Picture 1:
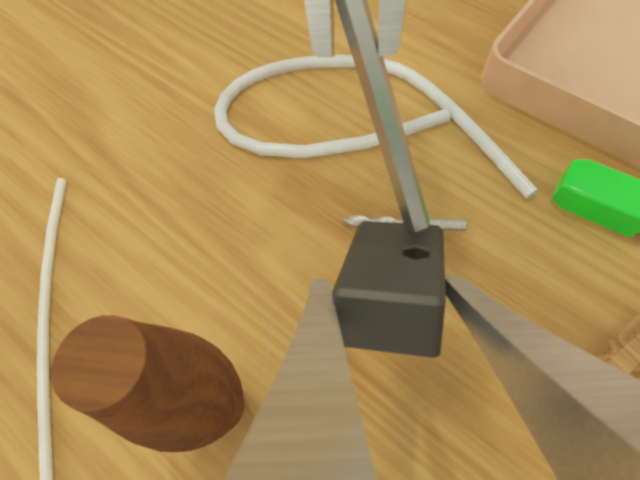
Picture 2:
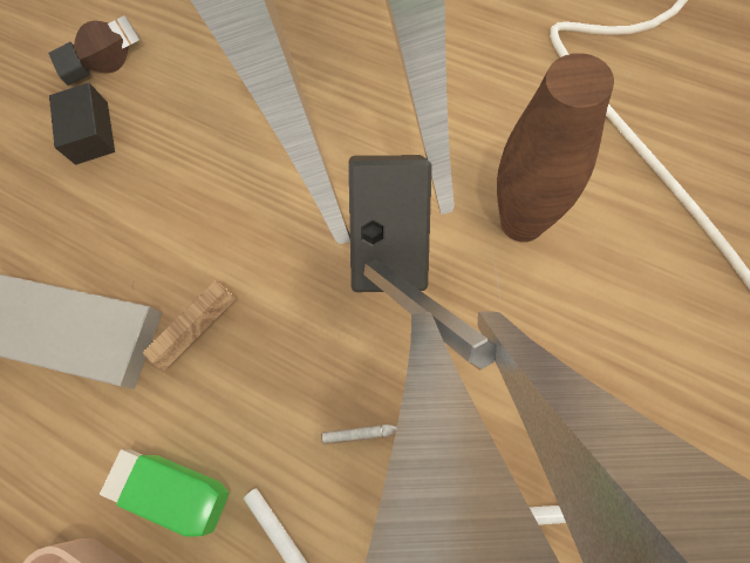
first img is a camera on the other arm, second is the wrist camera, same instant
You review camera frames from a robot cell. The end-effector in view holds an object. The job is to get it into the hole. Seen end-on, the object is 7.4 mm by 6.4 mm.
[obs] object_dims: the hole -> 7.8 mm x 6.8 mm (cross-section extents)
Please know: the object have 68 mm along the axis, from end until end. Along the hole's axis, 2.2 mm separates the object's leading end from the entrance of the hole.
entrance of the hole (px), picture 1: (416, 252)
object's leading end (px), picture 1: (418, 227)
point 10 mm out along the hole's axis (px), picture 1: (418, 217)
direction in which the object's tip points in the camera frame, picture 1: [0.34, 0.87, 0.36]
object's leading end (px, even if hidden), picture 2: (373, 269)
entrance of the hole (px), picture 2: (373, 233)
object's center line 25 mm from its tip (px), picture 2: (403, 292)
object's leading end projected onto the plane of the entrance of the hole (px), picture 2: (372, 267)
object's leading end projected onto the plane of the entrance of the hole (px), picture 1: (418, 234)
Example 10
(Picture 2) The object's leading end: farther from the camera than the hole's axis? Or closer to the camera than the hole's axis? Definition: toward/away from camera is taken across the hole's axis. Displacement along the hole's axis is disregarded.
farther
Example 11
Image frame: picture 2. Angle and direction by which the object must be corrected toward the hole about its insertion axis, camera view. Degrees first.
11° counterclockwise
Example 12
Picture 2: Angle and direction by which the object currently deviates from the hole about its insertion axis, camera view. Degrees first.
11° clockwise
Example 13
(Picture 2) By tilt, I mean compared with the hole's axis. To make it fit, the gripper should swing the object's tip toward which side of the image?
Right
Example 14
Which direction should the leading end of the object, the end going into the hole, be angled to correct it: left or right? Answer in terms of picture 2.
right
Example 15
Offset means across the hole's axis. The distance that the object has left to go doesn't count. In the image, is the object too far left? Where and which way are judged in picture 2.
Yes
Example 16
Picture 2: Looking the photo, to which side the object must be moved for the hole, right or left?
Right
